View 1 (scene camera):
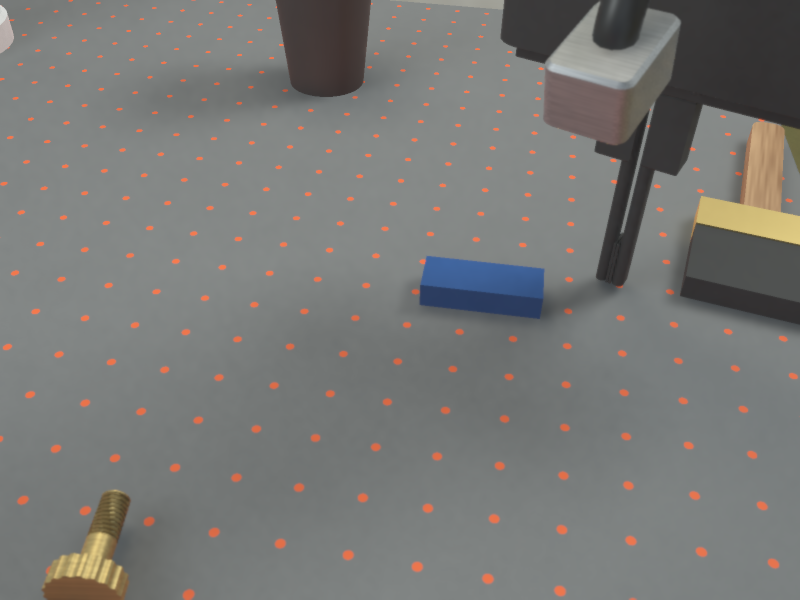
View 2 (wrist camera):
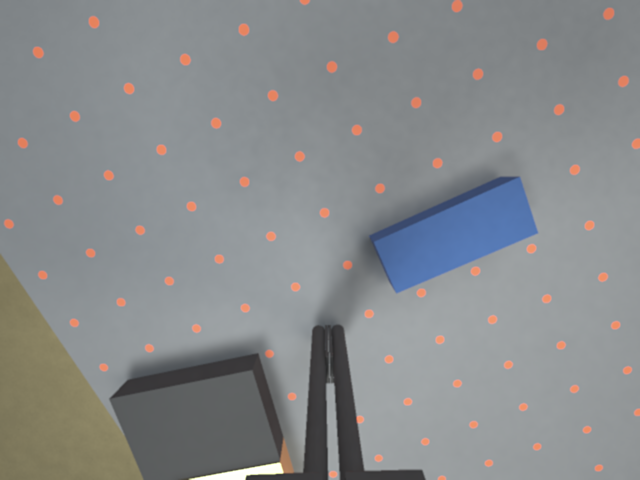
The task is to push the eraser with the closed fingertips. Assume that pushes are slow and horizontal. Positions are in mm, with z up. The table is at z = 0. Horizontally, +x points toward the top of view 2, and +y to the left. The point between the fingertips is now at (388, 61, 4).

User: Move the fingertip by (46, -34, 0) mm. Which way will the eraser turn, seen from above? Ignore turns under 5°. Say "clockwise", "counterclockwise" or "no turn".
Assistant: clockwise

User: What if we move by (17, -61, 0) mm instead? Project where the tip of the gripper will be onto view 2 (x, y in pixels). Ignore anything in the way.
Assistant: (478, 298)

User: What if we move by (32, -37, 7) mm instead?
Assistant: (429, 268)

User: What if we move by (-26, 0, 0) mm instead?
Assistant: (328, 390)

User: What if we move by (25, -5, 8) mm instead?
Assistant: (343, 287)

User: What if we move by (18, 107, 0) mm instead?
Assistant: (65, 294)

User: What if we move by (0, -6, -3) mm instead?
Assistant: (341, 332)
